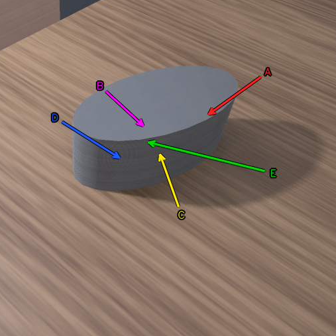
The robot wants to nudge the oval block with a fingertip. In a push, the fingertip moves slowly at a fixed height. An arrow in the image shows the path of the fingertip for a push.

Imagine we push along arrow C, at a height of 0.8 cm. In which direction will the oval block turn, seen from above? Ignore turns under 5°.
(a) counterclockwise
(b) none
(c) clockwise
b

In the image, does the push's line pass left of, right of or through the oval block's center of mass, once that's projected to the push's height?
Through it

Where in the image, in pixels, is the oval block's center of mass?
(154, 126)

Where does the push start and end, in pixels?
From (178, 206) to (160, 154)
